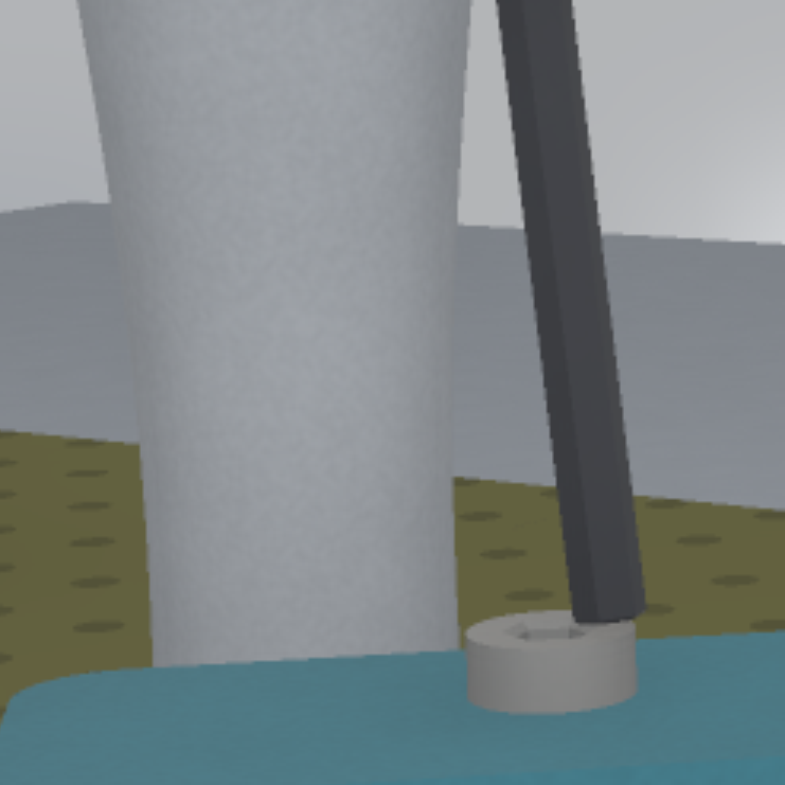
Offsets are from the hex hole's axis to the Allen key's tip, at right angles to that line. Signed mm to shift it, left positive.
3.7 mm

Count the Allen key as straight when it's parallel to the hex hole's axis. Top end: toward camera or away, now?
away

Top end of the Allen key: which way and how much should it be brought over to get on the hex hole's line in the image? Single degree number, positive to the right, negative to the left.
5.0°

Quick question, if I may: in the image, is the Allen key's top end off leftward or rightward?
It is off 5.0° leftward.
